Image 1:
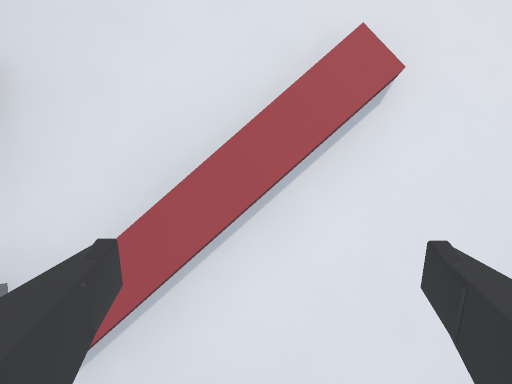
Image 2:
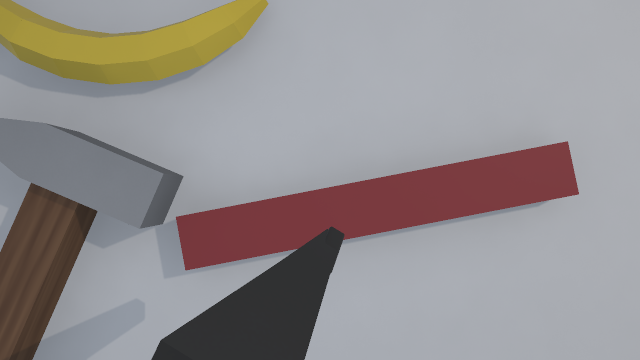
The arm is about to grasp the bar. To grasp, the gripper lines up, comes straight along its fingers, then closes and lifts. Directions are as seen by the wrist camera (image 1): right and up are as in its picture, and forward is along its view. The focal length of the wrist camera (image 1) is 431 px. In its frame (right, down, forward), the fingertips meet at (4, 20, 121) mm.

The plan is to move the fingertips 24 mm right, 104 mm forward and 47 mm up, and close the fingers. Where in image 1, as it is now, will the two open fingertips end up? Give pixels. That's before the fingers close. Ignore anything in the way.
(228, 141) and (391, 141)

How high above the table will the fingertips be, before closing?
-2 mm

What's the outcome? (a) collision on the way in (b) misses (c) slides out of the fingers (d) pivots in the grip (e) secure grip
a
